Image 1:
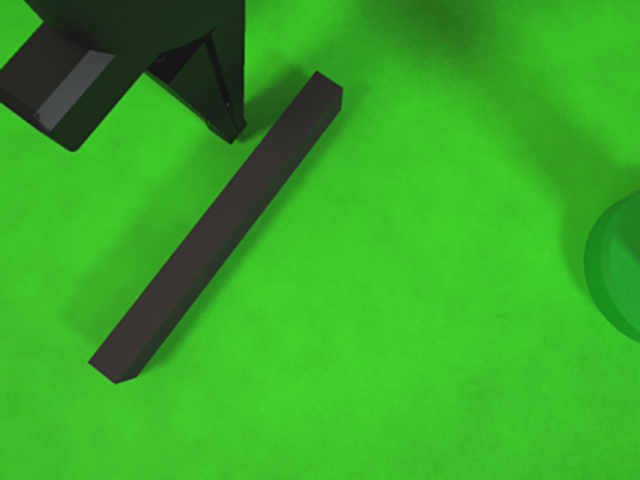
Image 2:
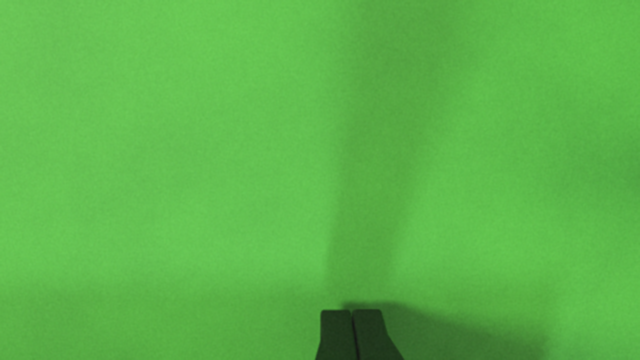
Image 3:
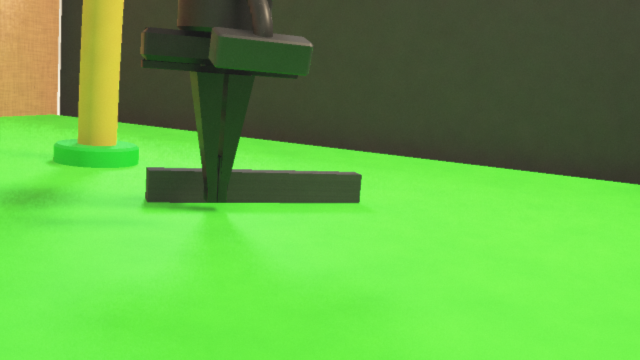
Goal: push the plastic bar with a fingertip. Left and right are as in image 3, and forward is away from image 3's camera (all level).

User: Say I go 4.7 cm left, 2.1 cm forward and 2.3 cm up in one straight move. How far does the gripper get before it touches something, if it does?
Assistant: About 3.0 cm
